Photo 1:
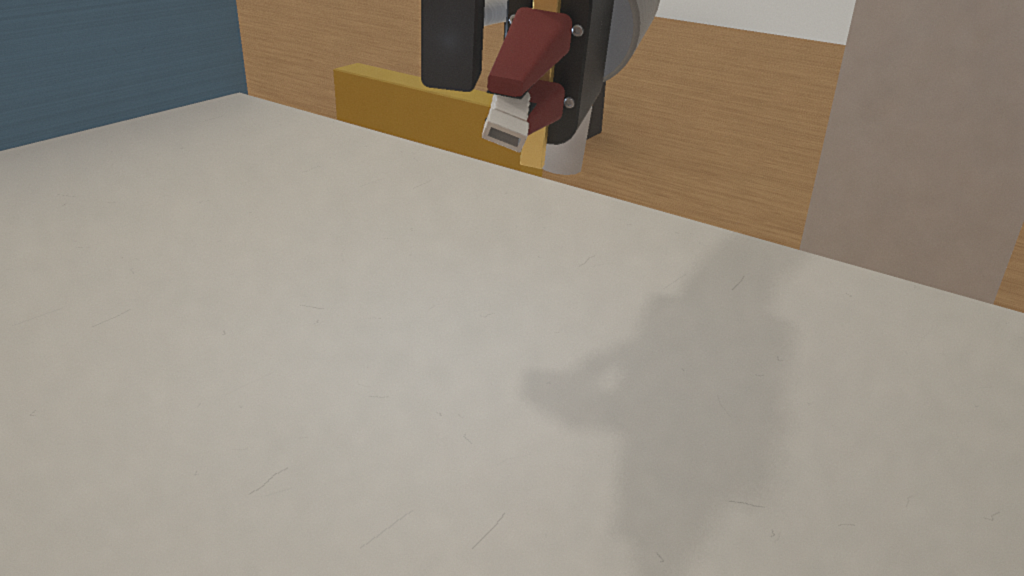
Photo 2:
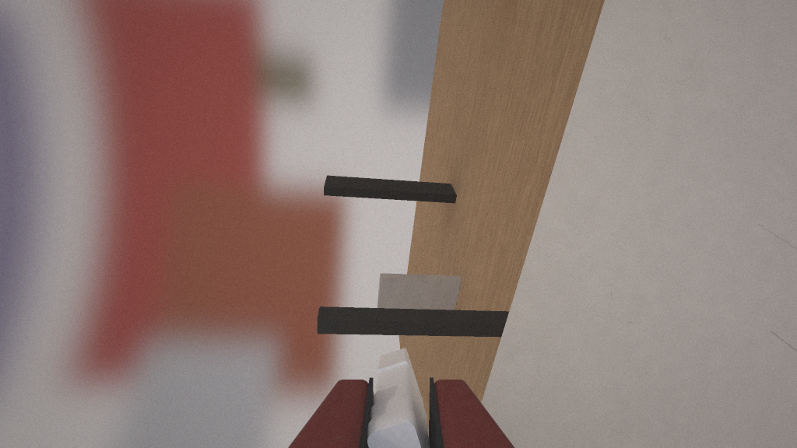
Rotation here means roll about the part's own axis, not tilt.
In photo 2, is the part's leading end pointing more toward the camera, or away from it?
Away

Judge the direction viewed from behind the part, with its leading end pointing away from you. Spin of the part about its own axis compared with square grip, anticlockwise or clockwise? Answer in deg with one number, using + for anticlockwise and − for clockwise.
+17.6

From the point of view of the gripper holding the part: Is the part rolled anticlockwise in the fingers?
Yes

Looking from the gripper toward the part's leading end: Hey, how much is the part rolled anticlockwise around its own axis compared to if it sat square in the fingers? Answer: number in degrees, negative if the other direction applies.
+17.6
